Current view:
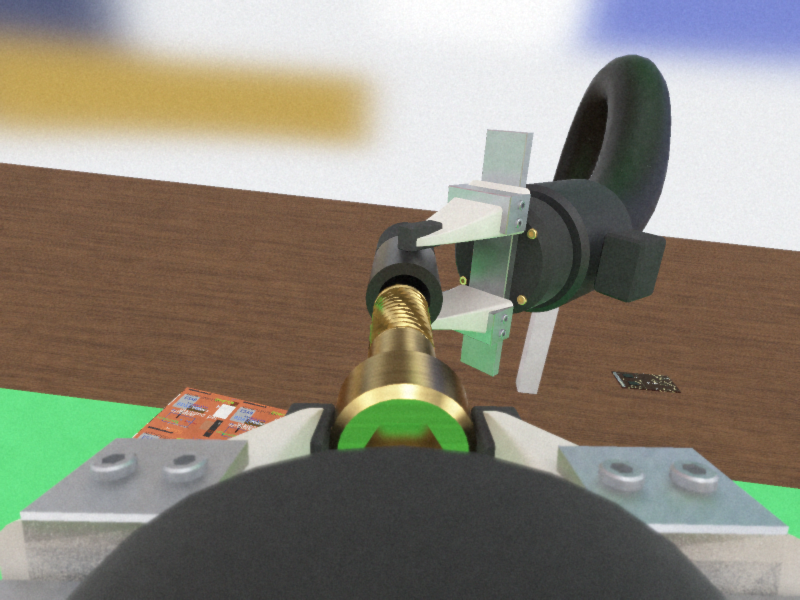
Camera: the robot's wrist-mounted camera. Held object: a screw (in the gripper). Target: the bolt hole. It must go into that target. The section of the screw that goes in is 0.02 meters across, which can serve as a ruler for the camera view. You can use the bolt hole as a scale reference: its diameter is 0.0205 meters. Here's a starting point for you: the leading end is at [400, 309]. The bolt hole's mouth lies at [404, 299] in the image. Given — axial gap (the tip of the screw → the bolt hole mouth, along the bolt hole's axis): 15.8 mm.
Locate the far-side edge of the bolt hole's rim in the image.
[403, 323]
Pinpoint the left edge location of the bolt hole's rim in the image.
[377, 298]
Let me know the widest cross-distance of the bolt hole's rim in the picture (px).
53 px
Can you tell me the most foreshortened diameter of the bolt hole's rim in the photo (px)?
49 px
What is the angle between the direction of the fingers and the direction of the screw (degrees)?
11.3°
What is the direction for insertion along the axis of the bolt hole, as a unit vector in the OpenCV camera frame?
[0.02, -0.36, 0.93]
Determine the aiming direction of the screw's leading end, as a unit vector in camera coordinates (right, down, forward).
[0.00, -0.36, 0.93]
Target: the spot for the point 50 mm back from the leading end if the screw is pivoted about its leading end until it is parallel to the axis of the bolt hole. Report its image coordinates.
[398, 381]
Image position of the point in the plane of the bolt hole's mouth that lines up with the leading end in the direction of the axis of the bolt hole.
[401, 294]
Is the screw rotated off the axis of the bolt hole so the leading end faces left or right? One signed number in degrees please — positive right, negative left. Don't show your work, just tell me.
-1.2
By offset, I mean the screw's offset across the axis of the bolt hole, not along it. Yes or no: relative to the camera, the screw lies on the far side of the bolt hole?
No
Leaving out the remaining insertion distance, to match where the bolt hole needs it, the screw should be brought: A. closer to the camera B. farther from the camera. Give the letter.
B
